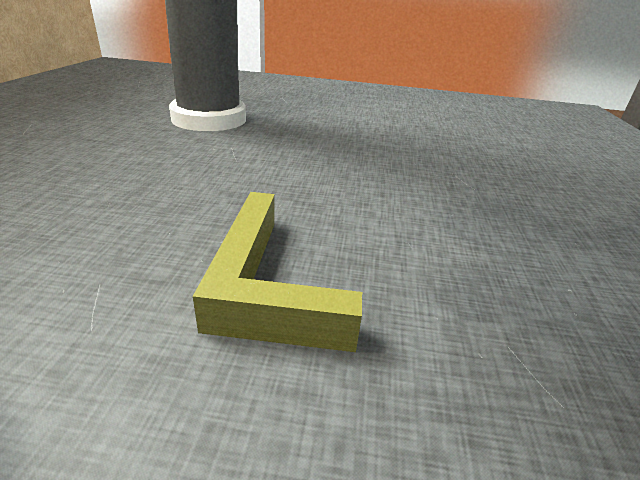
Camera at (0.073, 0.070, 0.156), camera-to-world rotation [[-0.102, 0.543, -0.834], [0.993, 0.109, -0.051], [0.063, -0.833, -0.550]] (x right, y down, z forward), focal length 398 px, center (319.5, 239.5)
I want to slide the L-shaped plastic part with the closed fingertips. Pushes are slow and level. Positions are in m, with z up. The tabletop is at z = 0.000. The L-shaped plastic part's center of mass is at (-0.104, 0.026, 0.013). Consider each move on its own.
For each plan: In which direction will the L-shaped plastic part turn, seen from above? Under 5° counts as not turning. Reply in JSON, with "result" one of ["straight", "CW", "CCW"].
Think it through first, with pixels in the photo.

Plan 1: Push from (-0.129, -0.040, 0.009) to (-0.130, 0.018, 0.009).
Center of mass: (259, 272)
Path: (167, 240) to (255, 249)
Looking along the push, its line passes 0.026 m left of the center of mass.
Pushing on the left turns it clockwise.
Answer: {"result": "CW"}

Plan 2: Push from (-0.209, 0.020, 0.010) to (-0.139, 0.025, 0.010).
Center of mass: (259, 272)
Path: (282, 194) to (269, 242)
Looking along the push, its line passes 0.001 m left of the center of mass.
That leaves almost no lever to turn it.
Answer: {"result": "straight"}

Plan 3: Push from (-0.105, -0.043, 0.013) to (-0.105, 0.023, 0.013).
Center of mass: (259, 272)
Path: (143, 257) to (255, 270)
Looking along the push, its line passes 0.001 m left of the center of mass.
That leaves almost no lever to turn it.
Answer: {"result": "straight"}

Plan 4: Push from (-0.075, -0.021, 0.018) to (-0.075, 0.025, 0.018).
Center of mass: (259, 272)
Path: (156, 287) to (243, 298)
Looking along the push, its line passes 0.029 m right of the center of mass.
Pushing on the right turns it counterclockwise.
Answer: {"result": "CCW"}

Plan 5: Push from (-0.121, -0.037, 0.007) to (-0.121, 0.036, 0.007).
Center of mass: (259, 272)
Path: (166, 250) to (282, 263)
Looking along the push, its line passes 0.017 m left of the center of mass.
Pushing on the left turns it clockwise.
Answer: {"result": "CW"}

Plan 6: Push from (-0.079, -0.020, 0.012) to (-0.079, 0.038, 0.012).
Center of mass: (259, 272)
Path: (163, 292) to (271, 305)
Looking along the push, its line passes 0.025 m right of the center of mass.
Pushing on the right turns it counterclockwise.
Answer: {"result": "CCW"}

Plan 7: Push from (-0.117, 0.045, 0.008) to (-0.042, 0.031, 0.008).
Center of mass: (259, 272)
Path: (295, 268) to (239, 364)
Looking along the push, its line passes 0.016 m left of the center of mass.
Pushing on the left turns it clockwise.
Answer: {"result": "CW"}

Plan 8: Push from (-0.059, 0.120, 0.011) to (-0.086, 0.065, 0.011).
Center of mass: (259, 272)
Path: (433, 355) to (324, 303)
Looking along the push, its line passes 0.001 m right of the center of mass.
That leaves almost no lever to turn it.
Answer: {"result": "straight"}
